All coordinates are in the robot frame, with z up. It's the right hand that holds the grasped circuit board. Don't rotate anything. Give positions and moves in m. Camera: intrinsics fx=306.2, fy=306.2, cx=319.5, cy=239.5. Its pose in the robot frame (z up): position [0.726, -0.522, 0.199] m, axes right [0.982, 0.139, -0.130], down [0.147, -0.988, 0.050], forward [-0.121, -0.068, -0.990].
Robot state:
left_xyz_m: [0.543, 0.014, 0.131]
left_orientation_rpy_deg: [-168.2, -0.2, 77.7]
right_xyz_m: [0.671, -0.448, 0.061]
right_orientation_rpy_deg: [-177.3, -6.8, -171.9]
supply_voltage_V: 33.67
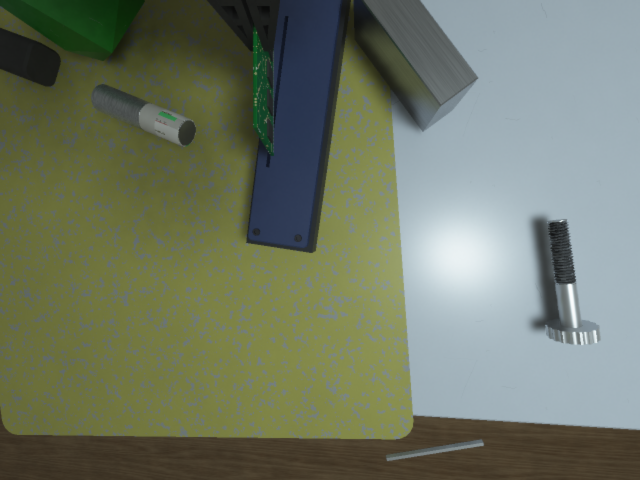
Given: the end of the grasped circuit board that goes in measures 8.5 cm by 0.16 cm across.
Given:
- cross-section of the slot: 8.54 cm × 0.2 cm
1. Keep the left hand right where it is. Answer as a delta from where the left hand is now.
[0.000, 0.000, 0.000]

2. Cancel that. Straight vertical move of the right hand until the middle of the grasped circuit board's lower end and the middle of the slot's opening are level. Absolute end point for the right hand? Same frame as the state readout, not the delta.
[0.671, -0.448, 0.051]

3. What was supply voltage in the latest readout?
33.67 V
